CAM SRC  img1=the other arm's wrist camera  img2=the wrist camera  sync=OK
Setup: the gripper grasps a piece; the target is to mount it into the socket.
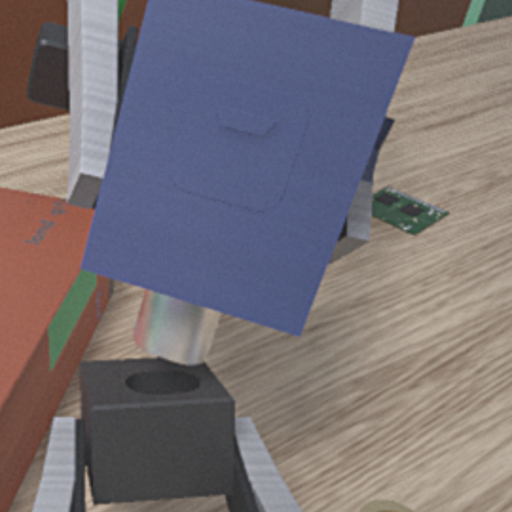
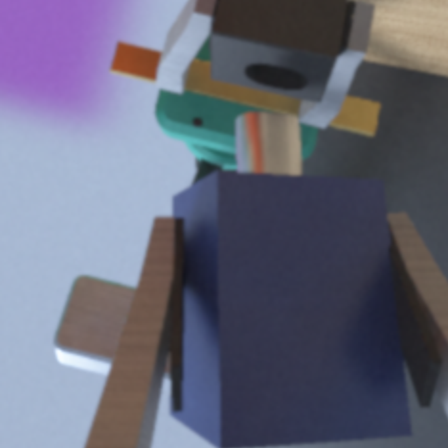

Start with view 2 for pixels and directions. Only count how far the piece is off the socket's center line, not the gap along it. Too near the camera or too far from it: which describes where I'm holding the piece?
Too far from it.

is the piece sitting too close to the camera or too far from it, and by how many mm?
too far from the camera, 4.3 mm

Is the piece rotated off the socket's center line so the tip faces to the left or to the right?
left

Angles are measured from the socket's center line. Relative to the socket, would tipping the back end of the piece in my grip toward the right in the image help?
No

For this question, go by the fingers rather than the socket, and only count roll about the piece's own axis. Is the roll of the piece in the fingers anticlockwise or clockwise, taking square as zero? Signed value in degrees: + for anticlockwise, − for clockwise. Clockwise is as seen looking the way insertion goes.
-17

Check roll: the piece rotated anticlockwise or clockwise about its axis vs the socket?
clockwise

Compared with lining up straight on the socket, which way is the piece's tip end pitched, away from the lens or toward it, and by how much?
Toward the lens, 7°
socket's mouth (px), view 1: [162, 382]
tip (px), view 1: [168, 347]
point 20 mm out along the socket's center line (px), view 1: [163, 293]
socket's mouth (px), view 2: [275, 77]
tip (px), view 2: [267, 118]
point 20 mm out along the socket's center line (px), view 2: [259, 151]
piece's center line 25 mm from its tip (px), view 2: [272, 222]
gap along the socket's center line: 9.5 mm
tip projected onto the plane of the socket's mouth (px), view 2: [274, 84]
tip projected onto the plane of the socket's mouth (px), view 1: [168, 390]

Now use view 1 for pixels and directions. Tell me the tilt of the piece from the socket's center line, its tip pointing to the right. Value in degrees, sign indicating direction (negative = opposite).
-16

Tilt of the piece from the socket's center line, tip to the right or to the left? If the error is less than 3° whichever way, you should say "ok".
left

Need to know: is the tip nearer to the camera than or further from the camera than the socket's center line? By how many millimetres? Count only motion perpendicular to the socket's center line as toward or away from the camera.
nearer, 4.2 mm

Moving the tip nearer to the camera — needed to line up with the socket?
no
